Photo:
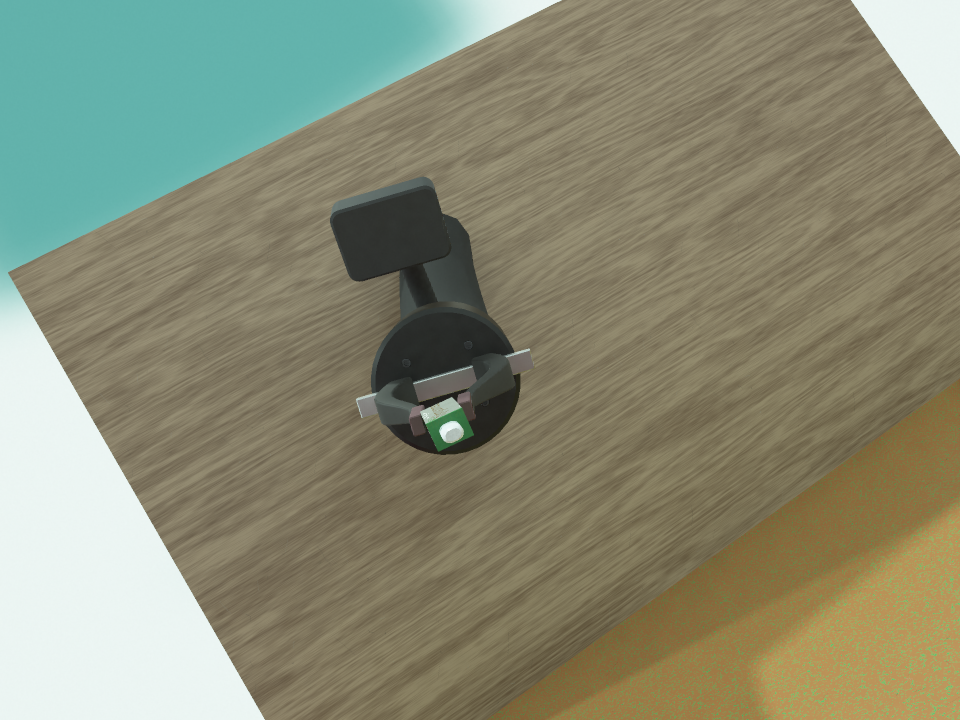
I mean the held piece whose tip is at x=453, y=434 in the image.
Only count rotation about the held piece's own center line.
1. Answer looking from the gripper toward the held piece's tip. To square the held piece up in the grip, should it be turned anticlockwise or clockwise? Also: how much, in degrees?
anticlockwise, 8°

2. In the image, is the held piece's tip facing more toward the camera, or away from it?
toward

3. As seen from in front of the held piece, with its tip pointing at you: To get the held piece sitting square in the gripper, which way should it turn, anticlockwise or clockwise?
clockwise
